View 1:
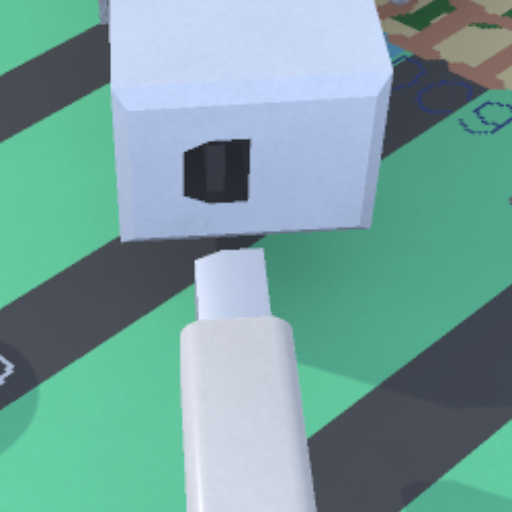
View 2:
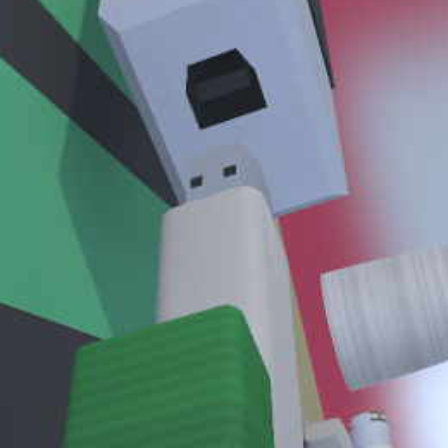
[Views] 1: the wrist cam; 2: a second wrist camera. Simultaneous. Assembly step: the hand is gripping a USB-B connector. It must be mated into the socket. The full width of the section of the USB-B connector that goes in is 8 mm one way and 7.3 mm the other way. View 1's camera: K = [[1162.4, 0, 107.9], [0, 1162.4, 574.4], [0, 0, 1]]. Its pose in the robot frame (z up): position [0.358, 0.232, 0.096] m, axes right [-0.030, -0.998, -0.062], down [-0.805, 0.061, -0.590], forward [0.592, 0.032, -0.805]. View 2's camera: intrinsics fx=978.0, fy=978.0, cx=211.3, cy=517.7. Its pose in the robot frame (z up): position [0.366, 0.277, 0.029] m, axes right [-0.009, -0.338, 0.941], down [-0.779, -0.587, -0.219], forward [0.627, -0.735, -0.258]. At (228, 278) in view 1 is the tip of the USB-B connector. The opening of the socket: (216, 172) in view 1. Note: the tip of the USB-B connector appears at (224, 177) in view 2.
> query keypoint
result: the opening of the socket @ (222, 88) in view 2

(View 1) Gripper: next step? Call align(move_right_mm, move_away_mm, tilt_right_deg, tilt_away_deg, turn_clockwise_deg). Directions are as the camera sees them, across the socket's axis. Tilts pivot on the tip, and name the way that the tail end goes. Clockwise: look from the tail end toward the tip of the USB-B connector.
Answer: align(-0.1, 0.0, 0, 0, 0)
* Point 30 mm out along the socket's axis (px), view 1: (233, 345)
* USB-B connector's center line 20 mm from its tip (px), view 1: (239, 409)
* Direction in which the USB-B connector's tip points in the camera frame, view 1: [0.00, -0.81, 0.59]
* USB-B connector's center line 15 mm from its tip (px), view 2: (225, 261)
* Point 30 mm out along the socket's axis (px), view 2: (225, 235)
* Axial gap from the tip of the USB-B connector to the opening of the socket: 19.3 mm
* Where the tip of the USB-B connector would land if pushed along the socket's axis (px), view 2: (222, 89)
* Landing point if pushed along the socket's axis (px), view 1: (217, 172)
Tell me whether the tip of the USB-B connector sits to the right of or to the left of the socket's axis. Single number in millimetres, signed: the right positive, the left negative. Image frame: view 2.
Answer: 0.0
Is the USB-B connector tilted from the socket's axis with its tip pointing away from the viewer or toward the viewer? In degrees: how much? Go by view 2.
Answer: 1 deg away
